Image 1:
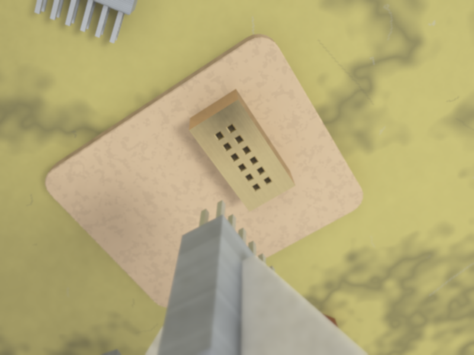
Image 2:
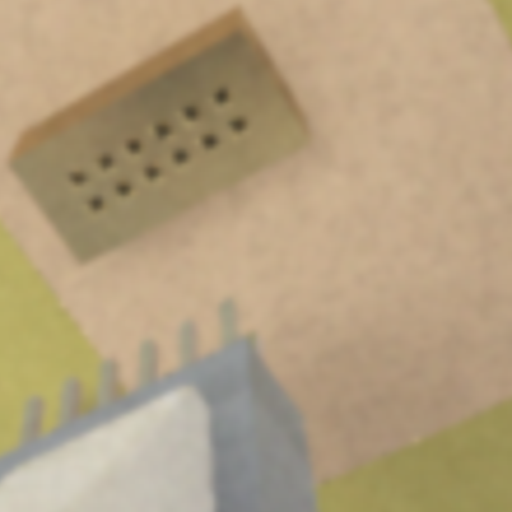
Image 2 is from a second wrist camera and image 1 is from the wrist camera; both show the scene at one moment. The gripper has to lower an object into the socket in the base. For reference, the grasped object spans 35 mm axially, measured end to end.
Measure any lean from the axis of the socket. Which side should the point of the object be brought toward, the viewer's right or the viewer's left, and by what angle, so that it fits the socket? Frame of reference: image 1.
The viewer's left, 5°
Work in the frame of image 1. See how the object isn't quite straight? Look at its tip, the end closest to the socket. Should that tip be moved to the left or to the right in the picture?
Left
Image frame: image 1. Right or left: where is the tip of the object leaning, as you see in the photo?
right
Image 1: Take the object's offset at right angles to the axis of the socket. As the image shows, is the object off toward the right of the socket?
No
